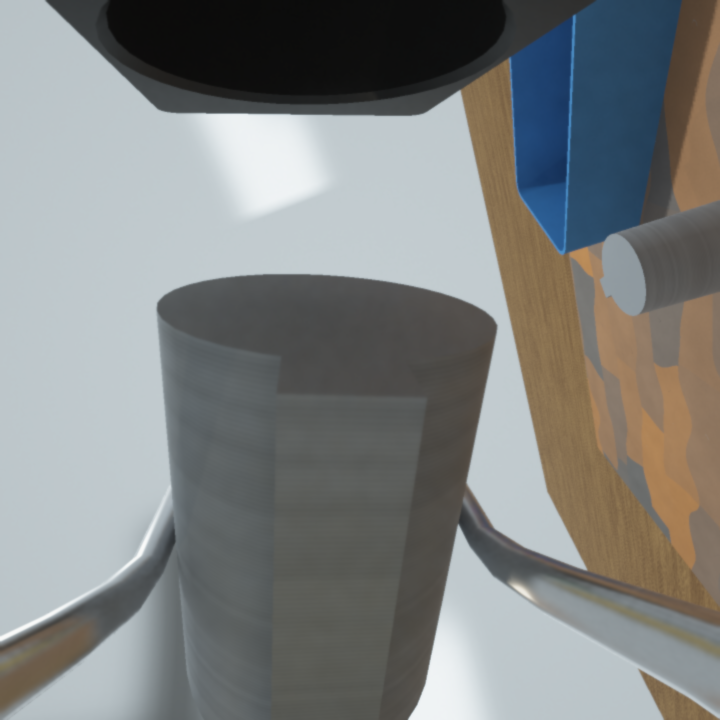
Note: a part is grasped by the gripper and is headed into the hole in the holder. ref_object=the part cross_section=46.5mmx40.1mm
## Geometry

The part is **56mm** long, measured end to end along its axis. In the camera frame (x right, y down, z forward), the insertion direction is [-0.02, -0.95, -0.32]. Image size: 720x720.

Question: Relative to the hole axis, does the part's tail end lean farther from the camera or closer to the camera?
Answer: Farther

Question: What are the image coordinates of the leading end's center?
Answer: [330, 303]

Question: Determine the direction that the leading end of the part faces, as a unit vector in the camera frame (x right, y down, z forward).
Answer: [0.07, -0.93, -0.35]

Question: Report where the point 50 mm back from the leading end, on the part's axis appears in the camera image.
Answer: [312, 599]

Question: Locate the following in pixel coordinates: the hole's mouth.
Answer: [312, 58]

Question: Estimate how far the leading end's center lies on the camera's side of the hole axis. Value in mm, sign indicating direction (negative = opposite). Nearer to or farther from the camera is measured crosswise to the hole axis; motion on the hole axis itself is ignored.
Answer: 3

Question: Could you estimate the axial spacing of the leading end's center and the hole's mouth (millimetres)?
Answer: 27 mm

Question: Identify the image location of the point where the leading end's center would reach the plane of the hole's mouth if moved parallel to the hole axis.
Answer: [322, 50]

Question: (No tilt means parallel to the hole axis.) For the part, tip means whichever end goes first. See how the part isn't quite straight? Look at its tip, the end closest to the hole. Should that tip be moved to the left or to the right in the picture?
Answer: Left

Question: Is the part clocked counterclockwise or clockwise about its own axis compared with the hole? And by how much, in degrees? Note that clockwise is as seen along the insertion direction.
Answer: Counterclockwise, 4 degrees

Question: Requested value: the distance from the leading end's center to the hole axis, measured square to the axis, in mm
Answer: 3 mm
